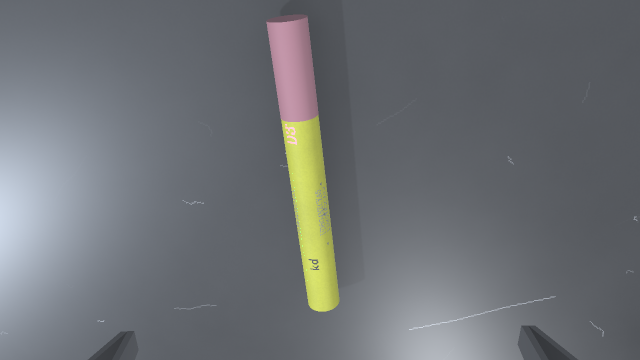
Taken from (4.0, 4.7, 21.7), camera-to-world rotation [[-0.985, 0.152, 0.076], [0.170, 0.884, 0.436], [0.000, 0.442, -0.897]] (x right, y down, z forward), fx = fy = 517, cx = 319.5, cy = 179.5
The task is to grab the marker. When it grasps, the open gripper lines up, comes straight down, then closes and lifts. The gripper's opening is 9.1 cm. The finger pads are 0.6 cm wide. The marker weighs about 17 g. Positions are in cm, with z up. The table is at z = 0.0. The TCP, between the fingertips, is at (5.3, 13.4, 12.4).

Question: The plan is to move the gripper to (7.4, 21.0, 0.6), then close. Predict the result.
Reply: It's held firmly, and lifts cleanly.
